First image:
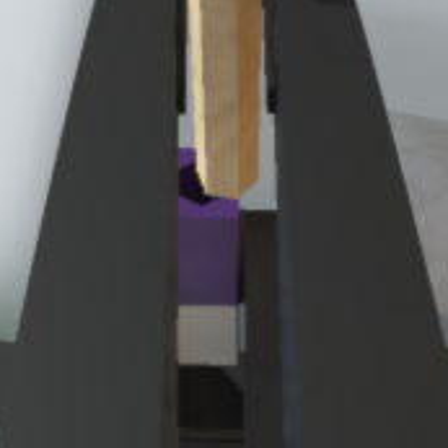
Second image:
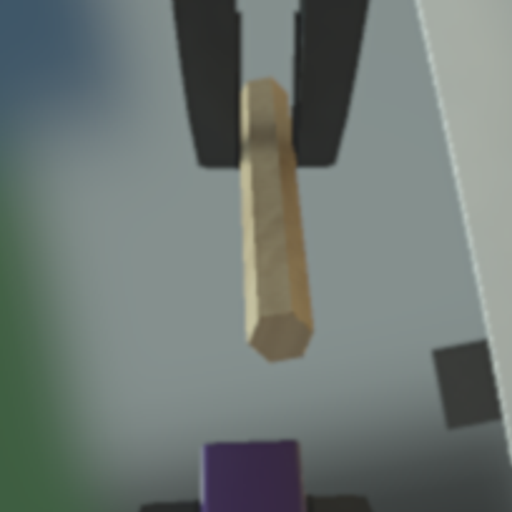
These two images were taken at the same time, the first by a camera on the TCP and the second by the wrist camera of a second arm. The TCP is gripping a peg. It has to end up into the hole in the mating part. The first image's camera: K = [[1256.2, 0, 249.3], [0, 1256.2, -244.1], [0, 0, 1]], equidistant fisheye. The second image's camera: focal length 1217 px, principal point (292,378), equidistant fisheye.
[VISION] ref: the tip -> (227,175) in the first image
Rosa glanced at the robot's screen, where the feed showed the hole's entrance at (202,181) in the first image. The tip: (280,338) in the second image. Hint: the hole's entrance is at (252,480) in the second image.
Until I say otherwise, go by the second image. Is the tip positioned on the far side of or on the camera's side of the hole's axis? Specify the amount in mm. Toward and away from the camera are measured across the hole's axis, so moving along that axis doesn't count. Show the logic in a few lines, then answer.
The second image: tip at (280,338), hole at (252,480)
The first image: tip at (227,175), hole at (202,181)
Let g be the gap along the axis, d the offset away from the second image's camera, and s the offset to the right in the second image
s ≈ 5.2 mm
In the second image it looks 20.7 mm out along the axis: 0.69 g - 0.72 d + 0.02 s = 20.7
In the first image it looks 0.9 mm out along the axis: 0.54 g + 0.84 d - 0.07 s = 0.9
Solving: g = 18.8 mm, d = -10.6 mm
So: camera's side, 10.6 mm

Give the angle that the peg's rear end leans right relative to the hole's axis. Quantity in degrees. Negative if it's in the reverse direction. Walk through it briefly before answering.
Tip at (280,338)
50 mm back along its center line: (268,172)
If it were straight, that would be at (268,172)
The difference has a component of 0.0 px right
At about 5.5 px/mm, that's 0.0 / 5.5 = 0.0 mm
Its rear end leans asin(0.0 / 50) = 0° that way
So: 0

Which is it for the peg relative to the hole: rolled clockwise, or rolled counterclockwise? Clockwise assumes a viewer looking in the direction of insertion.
counterclockwise
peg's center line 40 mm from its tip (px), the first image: (225,20)
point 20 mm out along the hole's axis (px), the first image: (199,118)
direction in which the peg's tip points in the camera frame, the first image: [-0.01, 0.79, 0.61]
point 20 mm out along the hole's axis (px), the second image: (249,390)
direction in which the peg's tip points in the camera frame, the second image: [0.05, 0.63, -0.77]
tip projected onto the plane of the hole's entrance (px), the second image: (286,422)
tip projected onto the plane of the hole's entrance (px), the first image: (228,232)
